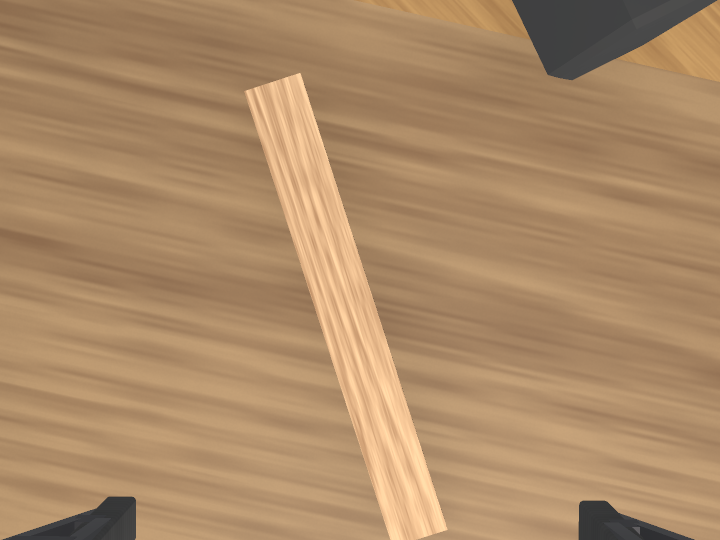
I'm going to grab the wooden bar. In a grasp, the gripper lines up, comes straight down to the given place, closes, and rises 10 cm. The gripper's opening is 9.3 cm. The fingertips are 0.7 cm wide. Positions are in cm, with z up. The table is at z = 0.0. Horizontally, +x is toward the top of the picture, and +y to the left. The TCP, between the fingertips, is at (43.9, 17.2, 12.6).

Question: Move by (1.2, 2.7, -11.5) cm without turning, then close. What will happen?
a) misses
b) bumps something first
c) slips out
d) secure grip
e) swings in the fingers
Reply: d
